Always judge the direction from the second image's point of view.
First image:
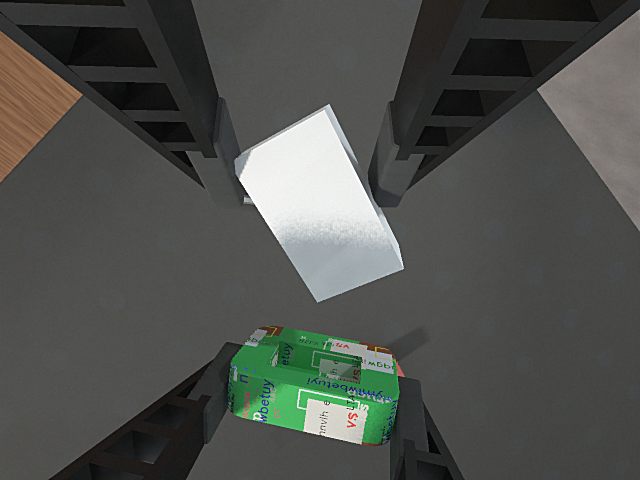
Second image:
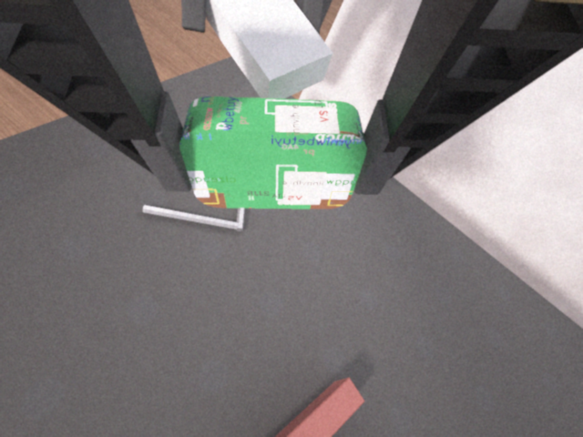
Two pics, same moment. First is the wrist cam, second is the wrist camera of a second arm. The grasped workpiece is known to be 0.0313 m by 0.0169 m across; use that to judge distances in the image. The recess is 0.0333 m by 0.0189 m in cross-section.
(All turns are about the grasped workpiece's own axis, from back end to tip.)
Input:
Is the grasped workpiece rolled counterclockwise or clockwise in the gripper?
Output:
Counterclockwise
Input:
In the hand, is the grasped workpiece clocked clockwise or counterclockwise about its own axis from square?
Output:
Counterclockwise
